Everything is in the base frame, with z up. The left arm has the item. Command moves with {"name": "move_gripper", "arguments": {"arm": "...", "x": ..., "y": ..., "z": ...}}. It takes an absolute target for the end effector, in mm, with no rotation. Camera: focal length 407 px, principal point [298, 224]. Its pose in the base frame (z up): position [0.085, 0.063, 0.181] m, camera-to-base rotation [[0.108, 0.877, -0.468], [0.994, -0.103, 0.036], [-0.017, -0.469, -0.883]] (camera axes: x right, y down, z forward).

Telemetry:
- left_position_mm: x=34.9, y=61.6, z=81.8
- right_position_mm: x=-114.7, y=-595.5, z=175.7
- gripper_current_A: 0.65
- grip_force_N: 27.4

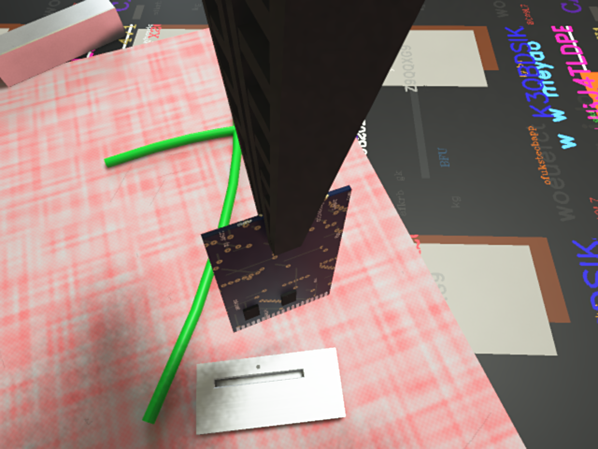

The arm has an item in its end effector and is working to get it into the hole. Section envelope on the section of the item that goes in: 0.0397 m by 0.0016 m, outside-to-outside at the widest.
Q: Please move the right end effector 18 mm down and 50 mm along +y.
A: {"name": "move_gripper", "arguments": {"arm": "right", "x": -114.7, "y": -545.5, "z": 157.7}}
